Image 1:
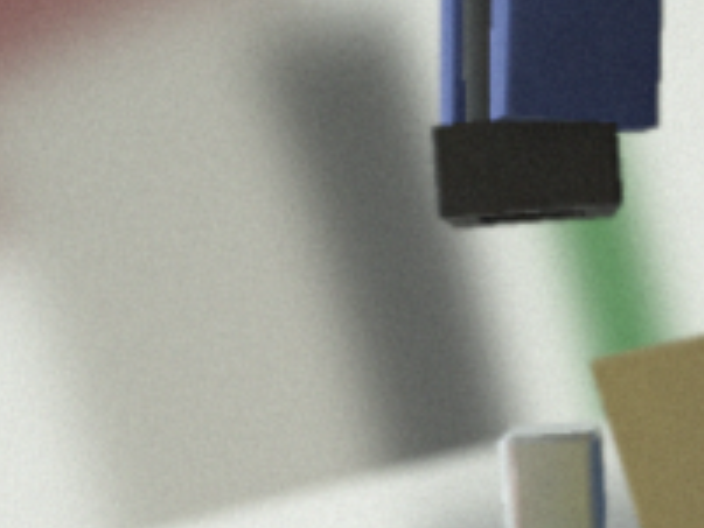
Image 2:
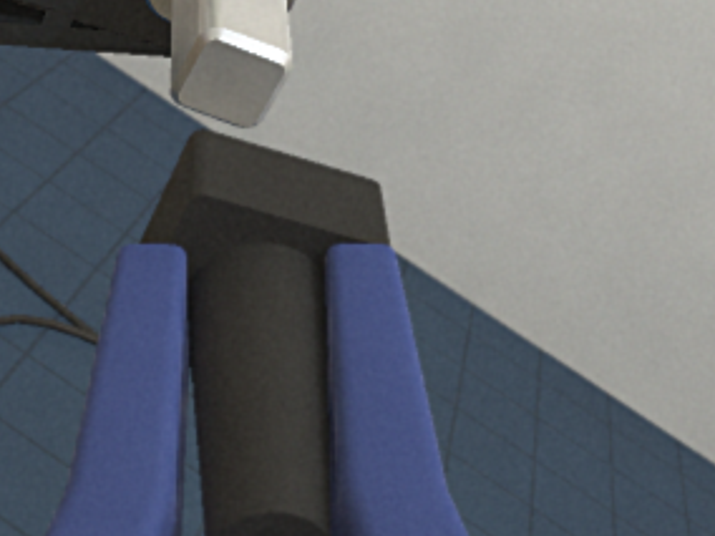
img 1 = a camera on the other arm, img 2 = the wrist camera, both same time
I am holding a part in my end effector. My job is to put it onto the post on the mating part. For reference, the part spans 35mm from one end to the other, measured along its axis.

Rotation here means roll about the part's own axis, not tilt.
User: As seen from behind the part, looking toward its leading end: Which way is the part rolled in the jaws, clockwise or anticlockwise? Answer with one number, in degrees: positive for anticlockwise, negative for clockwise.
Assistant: -22

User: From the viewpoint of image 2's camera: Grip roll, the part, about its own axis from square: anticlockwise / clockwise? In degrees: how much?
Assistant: clockwise, 22 degrees

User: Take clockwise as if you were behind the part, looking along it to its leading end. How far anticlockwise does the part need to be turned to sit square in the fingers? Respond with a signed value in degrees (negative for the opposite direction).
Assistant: 22
